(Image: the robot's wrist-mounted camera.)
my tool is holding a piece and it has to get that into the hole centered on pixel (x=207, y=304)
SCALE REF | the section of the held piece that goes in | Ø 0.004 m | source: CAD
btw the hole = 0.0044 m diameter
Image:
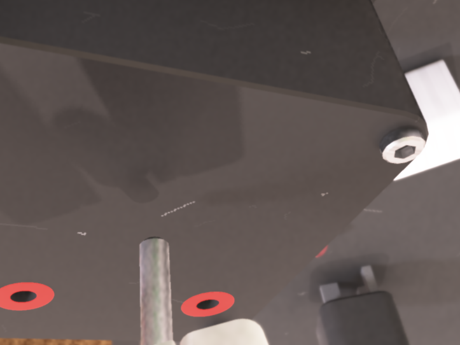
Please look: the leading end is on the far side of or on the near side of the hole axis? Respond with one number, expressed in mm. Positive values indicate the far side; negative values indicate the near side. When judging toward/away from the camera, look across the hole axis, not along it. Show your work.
Leading end at [154, 241], hole at [207, 304]
Gap along the axis ≈ 6.0 mm
Pushed straight in, it lands at [149, 204]
Its miss has a component of 106.5 px to the near side
Scale that way ≈ 2.9 px/mm
Offset = 106.5 / 2.9 = 36.7 mm
Final answer: -36.7

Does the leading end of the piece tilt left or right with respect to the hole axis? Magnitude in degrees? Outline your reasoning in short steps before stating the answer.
Leading end at [154, 241]
10 mm back along its center line: [156, 311]
If it were straight, that would be at [162, 309]
The difference has a component of 6.8 px left
At about 7.8 px/mm, that's 6.8 / 7.8 = 0.9 mm
Its back end leans asin(0.9 / 10) = 5° that way, so its leading end points right
Final answer: right, 5 degrees
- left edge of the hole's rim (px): [195, 306]
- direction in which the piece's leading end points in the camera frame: [-0.07, -0.78, 0.63]
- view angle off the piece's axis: 62 degrees
